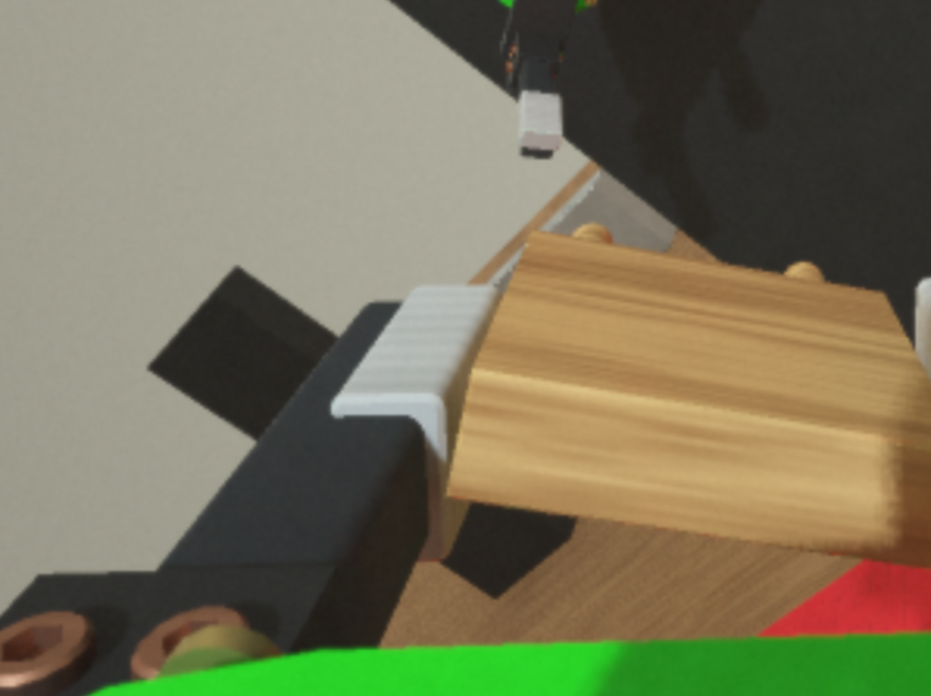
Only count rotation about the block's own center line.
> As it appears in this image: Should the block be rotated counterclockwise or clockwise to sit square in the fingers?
Counterclockwise
